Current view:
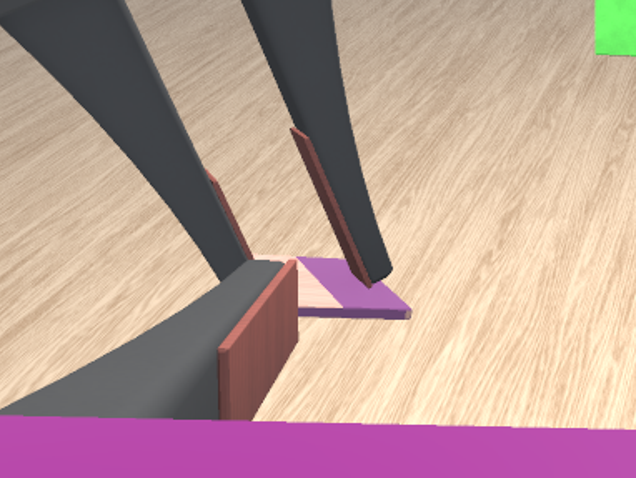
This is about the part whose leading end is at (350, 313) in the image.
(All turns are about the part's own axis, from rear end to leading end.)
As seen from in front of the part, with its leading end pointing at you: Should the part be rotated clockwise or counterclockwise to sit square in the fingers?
counterclockwise
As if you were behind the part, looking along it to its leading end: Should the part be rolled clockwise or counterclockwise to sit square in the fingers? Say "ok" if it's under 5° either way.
clockwise
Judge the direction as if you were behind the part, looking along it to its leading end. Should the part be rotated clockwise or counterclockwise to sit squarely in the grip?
clockwise
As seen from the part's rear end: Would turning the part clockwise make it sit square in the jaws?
yes
